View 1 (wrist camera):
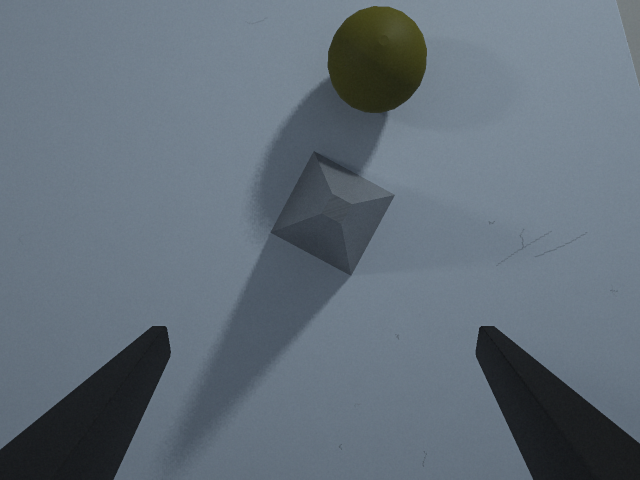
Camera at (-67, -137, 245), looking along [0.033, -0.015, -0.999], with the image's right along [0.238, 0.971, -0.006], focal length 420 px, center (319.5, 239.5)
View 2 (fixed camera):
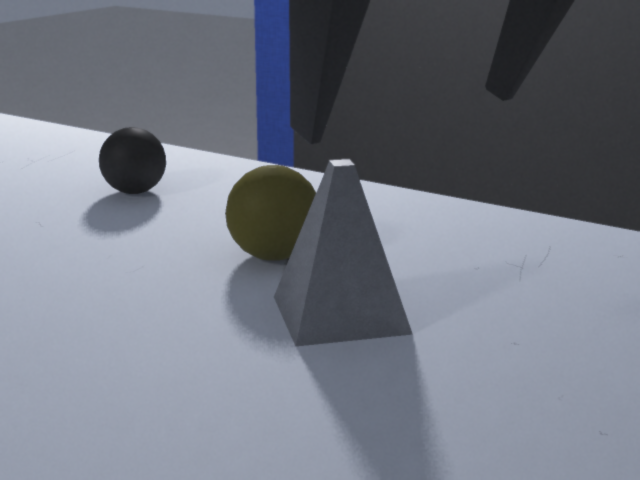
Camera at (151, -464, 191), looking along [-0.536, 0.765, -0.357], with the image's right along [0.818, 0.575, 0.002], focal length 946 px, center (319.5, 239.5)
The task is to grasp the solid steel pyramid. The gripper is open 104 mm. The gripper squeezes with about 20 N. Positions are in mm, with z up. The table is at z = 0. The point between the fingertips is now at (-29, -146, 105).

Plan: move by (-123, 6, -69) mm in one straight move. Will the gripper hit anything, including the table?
Yes

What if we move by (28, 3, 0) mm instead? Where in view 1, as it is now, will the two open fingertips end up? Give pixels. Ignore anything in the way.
(199, 415) and (505, 415)

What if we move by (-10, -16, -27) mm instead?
(148, 306) and (408, 306)

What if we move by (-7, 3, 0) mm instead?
(171, 317) and (480, 317)
